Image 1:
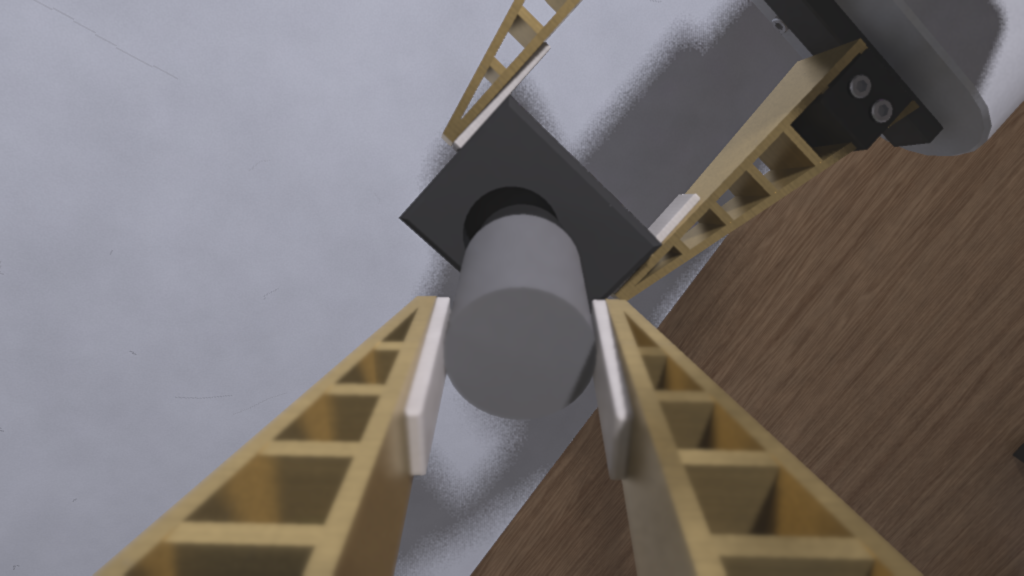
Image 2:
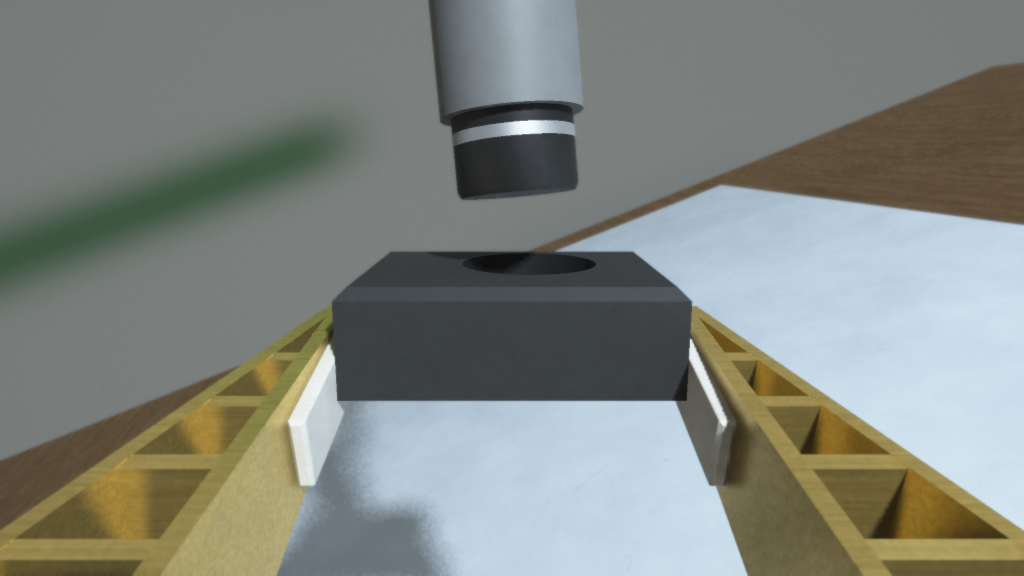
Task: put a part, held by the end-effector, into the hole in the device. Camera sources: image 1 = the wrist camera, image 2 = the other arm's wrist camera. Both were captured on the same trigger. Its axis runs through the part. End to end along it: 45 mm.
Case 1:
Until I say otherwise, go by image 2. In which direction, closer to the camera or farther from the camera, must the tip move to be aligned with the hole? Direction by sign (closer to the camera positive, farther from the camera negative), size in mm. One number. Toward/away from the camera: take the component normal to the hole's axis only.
-1.5

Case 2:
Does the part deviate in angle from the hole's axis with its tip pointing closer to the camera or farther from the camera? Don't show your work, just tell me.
Closer

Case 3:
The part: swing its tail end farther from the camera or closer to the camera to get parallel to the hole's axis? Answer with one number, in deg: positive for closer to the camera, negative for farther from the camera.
6

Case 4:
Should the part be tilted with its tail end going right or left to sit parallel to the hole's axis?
Right
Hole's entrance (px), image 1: (511, 235)
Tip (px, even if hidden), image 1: (522, 247)
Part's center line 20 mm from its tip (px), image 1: (521, 286)
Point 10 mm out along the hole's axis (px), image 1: (511, 245)
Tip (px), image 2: (518, 194)
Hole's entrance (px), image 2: (529, 262)
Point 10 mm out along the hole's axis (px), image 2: (529, 203)
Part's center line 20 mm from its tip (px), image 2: (507, 68)
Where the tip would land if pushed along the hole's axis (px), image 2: (518, 264)
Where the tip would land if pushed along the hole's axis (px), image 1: (521, 235)

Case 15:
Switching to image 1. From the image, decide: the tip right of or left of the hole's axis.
Right
